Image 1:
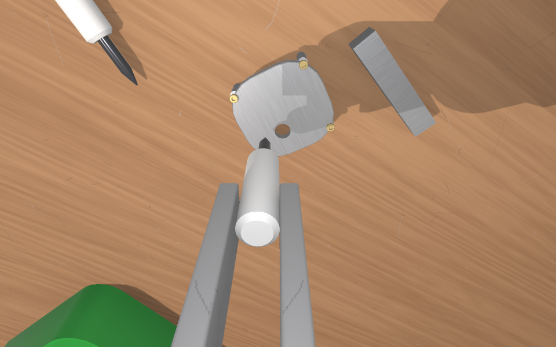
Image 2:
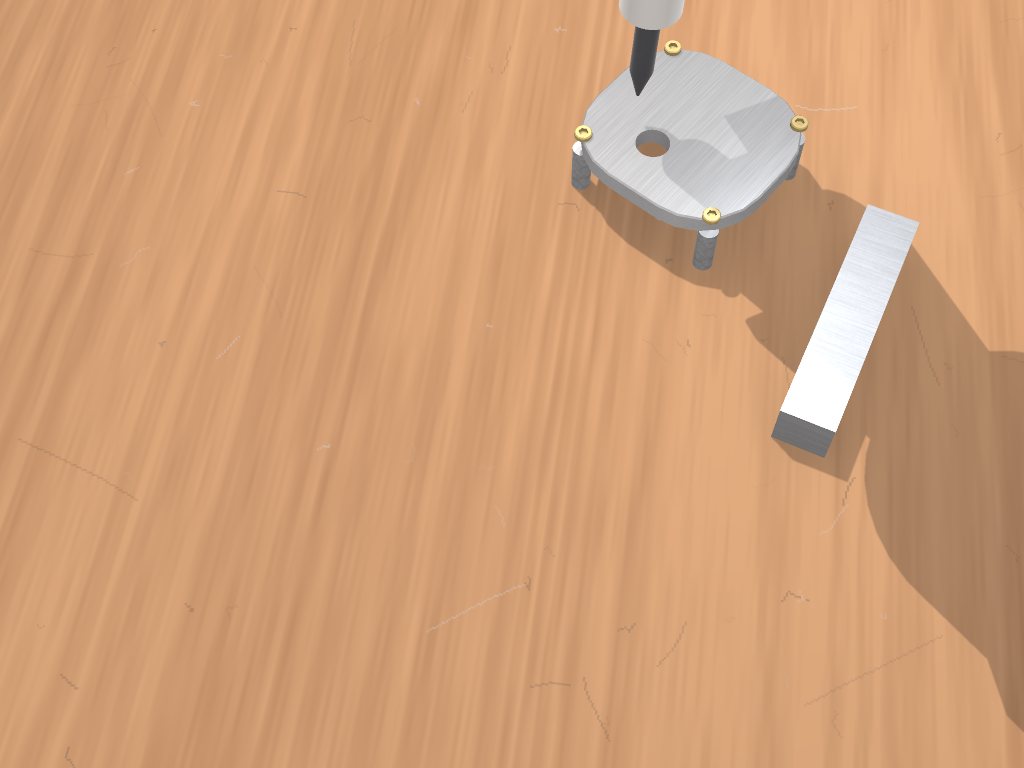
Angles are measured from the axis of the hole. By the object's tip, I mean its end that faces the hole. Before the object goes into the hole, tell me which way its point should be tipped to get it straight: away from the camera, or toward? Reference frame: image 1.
Toward
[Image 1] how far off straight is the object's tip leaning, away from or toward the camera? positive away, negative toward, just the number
+2°
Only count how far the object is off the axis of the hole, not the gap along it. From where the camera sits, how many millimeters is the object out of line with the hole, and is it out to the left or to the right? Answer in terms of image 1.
9.2 mm, to the left
